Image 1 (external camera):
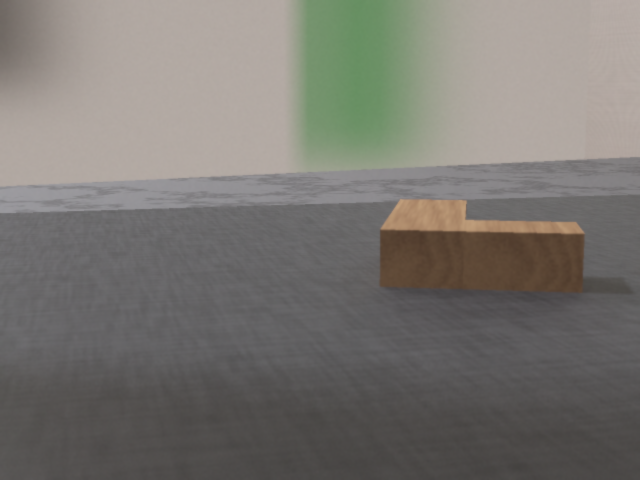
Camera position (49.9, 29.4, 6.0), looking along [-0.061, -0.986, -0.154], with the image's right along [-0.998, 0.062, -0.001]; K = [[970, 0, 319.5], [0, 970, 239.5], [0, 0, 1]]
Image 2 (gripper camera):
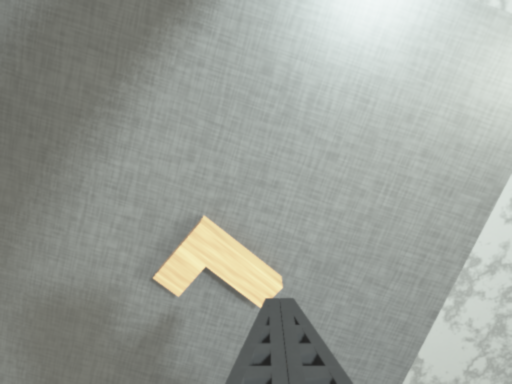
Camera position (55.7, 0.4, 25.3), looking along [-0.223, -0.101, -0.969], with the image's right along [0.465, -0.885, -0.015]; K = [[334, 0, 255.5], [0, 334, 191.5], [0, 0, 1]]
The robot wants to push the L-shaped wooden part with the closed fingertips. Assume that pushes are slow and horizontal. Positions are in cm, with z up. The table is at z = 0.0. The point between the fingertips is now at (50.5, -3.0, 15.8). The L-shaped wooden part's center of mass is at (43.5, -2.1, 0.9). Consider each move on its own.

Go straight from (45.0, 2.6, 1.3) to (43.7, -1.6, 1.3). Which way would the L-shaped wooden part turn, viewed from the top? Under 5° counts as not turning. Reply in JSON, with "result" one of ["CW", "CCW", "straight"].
{"result": "straight"}

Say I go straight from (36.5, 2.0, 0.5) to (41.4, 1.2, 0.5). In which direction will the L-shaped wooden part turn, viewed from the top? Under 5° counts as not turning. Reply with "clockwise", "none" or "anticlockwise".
clockwise

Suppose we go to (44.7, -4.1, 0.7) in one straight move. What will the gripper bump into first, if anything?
The L-shaped wooden part
